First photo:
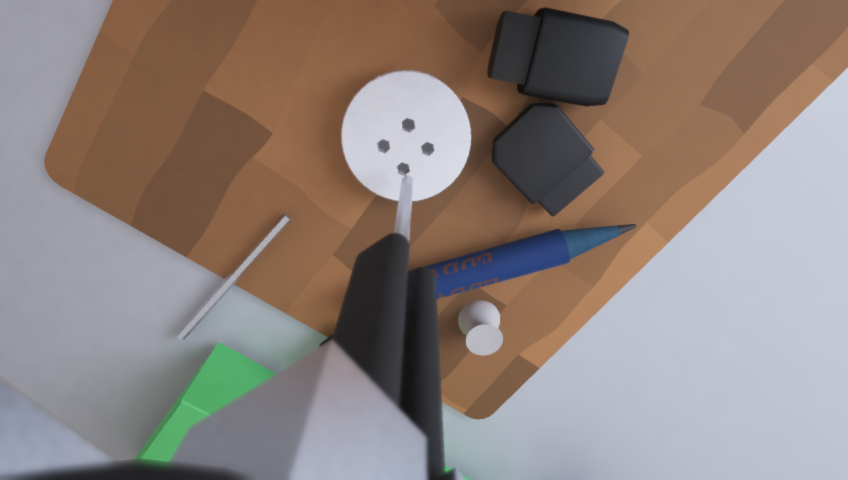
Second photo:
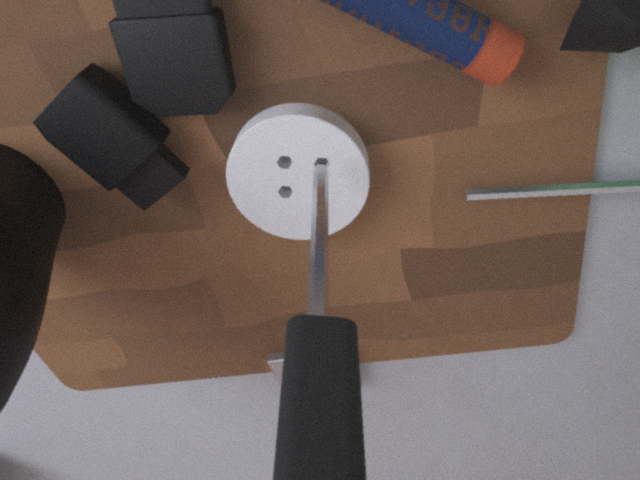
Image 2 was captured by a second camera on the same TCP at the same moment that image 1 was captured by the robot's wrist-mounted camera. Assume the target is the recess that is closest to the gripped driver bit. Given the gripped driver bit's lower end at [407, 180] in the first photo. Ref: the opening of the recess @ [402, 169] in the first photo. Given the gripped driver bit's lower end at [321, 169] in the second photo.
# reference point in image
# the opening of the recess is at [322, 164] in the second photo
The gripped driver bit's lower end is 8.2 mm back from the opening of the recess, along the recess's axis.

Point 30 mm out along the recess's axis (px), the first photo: [402, 192]
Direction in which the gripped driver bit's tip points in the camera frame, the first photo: [0.00, -0.41, 0.91]
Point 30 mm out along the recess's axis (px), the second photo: [317, 216]
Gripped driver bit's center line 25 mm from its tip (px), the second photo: [320, 215]
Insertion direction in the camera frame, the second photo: [0.05, -0.61, 0.79]
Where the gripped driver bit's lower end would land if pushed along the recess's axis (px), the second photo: [322, 157]
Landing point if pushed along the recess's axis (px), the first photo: [407, 174]
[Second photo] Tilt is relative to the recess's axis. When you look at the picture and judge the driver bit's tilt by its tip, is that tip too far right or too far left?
The tip is too far left.
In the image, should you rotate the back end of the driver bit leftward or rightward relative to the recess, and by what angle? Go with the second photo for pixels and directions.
Leftward, 2°
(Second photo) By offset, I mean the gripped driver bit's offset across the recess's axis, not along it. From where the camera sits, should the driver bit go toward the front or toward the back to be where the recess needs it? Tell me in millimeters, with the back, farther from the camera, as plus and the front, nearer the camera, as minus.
+3 mm
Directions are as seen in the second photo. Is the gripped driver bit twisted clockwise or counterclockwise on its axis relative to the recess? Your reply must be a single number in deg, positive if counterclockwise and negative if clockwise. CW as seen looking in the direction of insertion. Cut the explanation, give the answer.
-4
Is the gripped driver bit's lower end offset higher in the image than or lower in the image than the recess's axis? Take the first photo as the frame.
Lower
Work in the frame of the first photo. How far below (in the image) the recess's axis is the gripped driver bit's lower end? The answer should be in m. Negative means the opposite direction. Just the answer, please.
+0.002
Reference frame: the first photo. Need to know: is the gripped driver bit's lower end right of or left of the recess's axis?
Right
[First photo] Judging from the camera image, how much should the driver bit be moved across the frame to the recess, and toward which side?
2 mm toward the left
